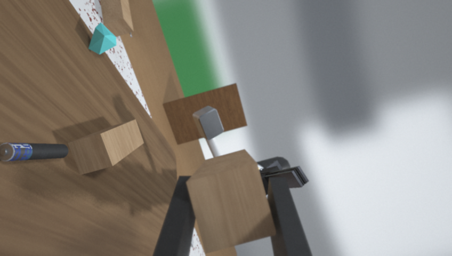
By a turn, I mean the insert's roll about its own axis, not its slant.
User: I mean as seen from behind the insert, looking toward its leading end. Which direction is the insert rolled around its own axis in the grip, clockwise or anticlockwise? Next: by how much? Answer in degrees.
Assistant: anticlockwise, 16.1°
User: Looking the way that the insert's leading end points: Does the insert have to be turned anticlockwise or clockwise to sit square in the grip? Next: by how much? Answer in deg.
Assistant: clockwise, 16.1°
